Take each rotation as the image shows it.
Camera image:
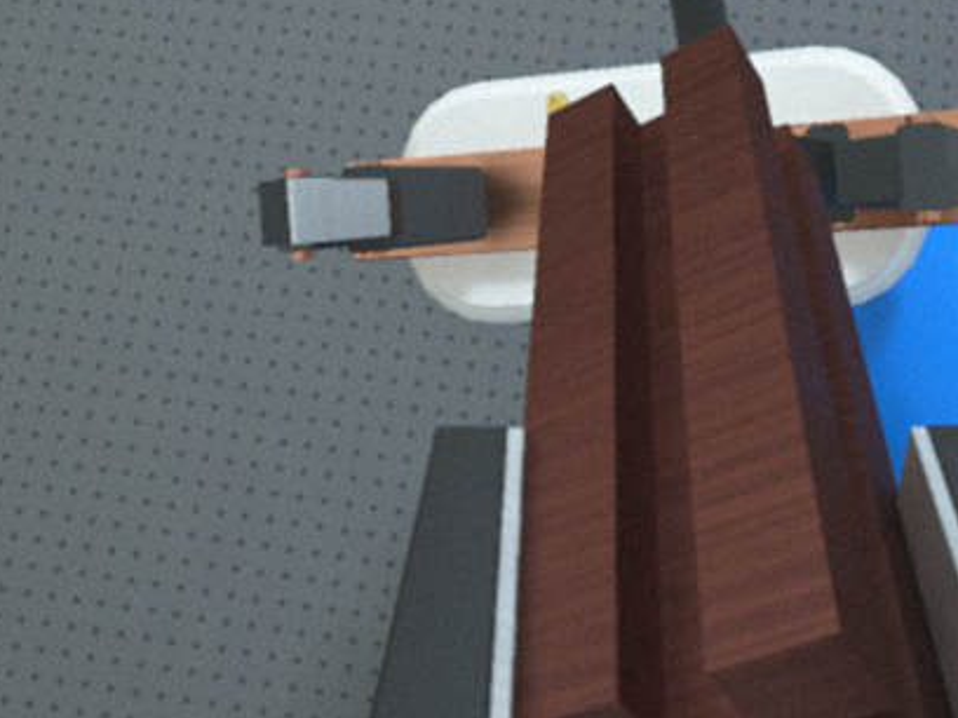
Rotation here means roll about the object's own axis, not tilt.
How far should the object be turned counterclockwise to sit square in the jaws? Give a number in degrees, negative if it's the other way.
-30

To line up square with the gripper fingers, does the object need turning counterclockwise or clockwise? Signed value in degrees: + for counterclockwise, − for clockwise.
-30
